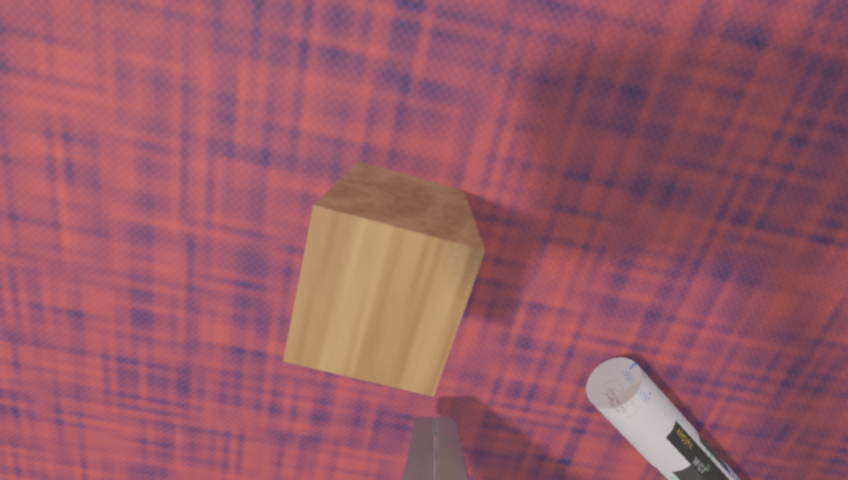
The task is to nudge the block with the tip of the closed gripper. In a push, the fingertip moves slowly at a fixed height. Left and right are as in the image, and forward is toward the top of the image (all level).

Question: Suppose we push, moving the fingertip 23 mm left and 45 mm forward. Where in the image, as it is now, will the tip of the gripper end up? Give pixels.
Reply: [339, 267]

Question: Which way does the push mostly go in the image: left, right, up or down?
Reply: up

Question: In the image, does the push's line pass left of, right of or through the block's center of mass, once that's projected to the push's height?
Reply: Left of it

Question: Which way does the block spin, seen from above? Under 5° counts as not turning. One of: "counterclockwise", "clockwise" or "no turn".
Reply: clockwise
